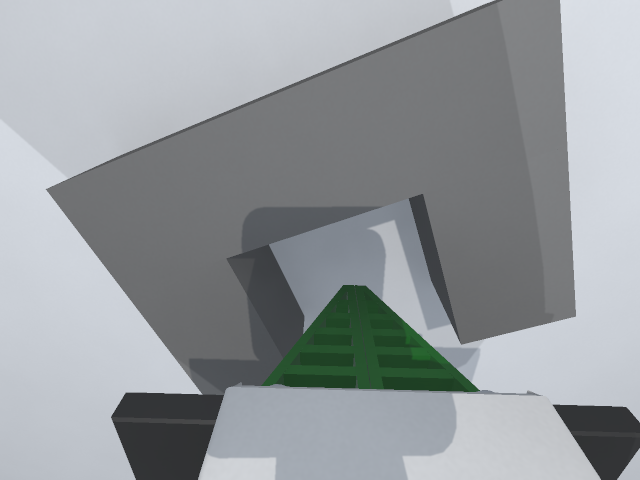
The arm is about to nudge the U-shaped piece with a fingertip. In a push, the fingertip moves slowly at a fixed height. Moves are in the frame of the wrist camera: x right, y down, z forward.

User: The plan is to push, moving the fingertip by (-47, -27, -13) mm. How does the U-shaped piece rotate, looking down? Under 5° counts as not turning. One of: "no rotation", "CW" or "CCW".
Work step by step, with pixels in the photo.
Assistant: The push goes from (353, 292) to (193, 202).
In the photo, it goes mostly left.
The center of mass is at (324, 212).
The push's line passes below the center of mass.
Pushing left, below the center of mass, turns it clockwise.
Answer: CW

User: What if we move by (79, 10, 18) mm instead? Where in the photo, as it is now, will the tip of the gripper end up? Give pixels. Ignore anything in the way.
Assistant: (561, 313)
